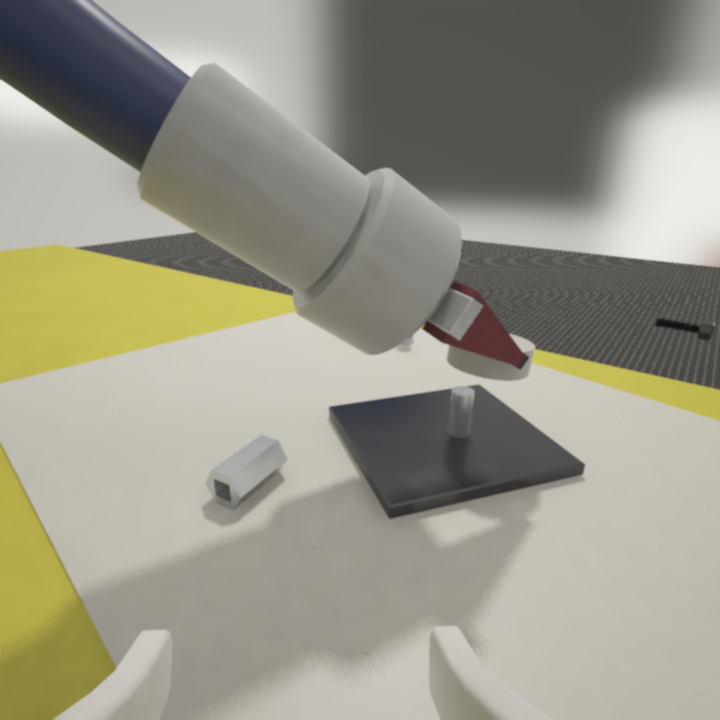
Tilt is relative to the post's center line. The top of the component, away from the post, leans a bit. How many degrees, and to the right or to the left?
4° to the right

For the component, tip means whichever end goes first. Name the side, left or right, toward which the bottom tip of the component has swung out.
left

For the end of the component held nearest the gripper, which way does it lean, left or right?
right

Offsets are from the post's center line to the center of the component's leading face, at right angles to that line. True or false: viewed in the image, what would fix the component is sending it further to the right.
False

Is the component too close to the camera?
Yes.

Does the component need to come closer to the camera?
No.

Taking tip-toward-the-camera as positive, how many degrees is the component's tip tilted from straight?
6 degrees
